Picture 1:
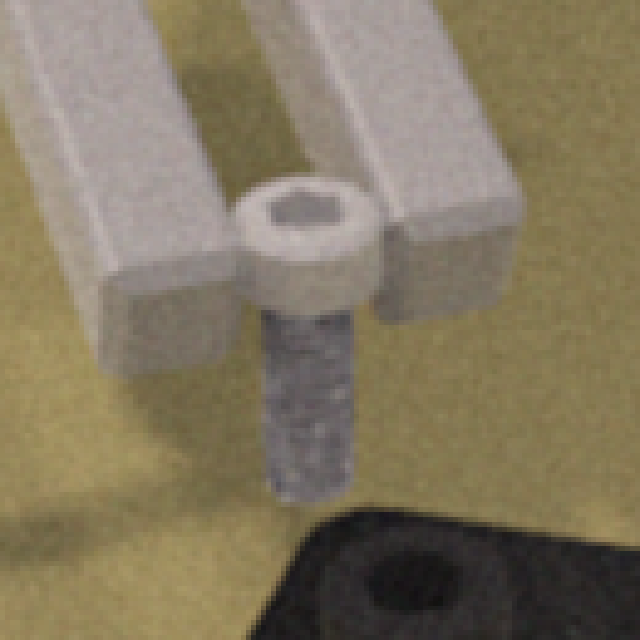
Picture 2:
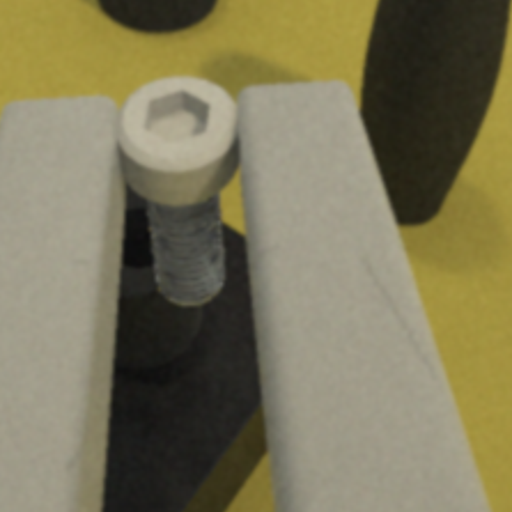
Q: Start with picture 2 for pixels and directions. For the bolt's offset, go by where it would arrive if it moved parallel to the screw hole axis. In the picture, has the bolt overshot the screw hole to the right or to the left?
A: It has overshot to the right.

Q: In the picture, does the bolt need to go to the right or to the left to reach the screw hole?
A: It needs to go to the left.

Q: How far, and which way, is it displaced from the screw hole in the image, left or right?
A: 6 mm right

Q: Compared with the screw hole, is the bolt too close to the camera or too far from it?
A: Too close

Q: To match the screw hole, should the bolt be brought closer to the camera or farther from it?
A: Farther

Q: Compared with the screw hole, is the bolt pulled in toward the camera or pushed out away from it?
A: Pulled in

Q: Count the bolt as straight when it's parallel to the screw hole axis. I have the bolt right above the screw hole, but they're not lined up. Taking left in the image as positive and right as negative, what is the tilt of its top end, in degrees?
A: 5°

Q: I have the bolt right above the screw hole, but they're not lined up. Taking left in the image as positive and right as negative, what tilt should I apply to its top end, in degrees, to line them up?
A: -5°
